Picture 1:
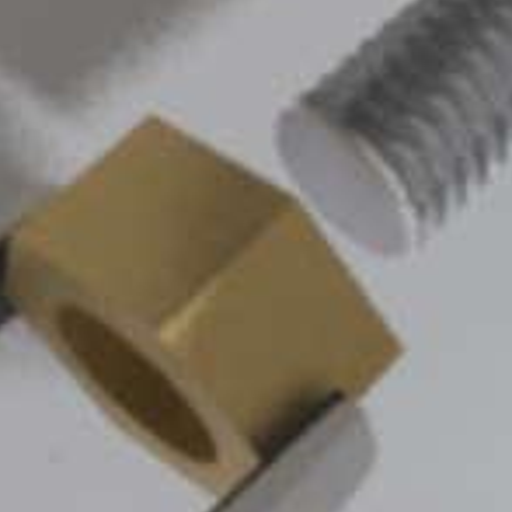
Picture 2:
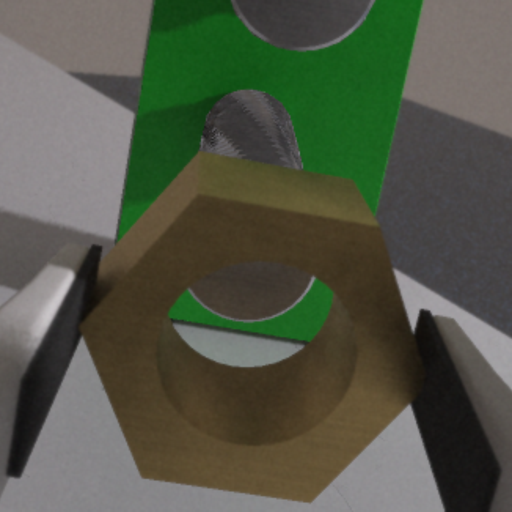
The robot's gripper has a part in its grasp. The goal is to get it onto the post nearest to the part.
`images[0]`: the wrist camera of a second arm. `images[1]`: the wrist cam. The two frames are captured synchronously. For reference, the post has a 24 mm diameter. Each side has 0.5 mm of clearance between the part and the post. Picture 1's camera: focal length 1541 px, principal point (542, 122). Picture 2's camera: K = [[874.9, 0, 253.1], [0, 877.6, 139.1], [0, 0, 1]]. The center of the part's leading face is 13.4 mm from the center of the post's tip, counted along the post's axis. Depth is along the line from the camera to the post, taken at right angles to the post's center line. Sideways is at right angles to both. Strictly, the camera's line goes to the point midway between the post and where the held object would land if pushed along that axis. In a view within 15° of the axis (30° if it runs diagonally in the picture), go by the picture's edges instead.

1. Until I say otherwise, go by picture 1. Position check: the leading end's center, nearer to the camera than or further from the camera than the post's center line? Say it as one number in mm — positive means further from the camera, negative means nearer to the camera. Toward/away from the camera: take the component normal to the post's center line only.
0
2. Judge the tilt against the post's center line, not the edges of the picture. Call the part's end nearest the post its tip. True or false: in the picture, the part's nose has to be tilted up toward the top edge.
False
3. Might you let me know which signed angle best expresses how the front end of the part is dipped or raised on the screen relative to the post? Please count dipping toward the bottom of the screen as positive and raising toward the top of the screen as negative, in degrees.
-2°
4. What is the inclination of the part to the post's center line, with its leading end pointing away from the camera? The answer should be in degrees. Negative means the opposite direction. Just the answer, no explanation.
2
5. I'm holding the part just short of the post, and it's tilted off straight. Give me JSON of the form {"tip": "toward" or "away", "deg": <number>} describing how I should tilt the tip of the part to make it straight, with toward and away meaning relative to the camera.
{"tip": "toward", "deg": 2}
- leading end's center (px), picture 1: (260, 260)
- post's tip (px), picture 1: (340, 188)
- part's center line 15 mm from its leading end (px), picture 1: (169, 350)
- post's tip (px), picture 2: (248, 257)
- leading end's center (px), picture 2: (249, 289)
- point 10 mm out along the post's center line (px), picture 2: (248, 281)
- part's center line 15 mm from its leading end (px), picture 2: (254, 336)
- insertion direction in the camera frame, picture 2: [-0.01, -0.23, 0.97]
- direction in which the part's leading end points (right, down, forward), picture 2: [-0.05, -0.24, 0.97]
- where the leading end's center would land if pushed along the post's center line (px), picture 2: (249, 256)
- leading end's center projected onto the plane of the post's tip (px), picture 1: (340, 188)
